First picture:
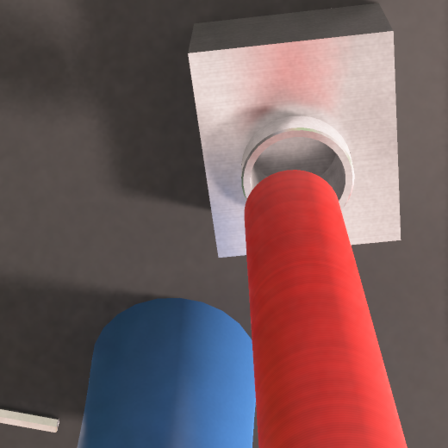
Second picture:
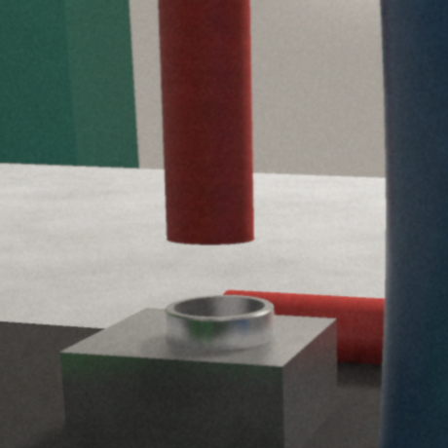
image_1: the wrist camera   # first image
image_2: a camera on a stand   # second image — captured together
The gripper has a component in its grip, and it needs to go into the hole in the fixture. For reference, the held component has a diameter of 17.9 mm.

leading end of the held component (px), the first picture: (291, 213)
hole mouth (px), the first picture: (297, 181)
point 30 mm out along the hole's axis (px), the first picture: (306, 256)
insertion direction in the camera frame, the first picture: [0.00, -0.47, 0.88]
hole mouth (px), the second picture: (219, 306)
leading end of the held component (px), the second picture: (210, 239)
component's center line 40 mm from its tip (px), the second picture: (205, 40)
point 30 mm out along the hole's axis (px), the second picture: (213, 165)
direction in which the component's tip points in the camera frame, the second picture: [-0.03, 0.97, 0.23]
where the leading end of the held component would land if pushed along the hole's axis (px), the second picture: (213, 308)
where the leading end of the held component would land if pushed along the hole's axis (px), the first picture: (288, 179)
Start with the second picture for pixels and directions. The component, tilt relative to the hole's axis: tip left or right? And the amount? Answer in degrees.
left, 1 deg
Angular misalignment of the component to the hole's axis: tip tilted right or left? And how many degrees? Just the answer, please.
left, 1 deg
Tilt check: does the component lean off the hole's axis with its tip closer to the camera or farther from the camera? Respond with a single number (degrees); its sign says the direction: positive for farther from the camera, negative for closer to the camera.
-2
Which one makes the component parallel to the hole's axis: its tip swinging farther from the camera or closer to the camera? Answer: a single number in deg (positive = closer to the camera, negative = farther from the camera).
-2
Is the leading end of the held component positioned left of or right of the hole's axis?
left
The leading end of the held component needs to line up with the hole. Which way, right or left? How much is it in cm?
right, 0.1 cm
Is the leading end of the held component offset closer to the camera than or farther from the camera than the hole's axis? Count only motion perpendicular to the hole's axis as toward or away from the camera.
closer
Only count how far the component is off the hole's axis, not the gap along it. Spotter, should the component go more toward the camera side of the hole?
No
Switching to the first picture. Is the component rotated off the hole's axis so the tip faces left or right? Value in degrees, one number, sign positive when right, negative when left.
-2
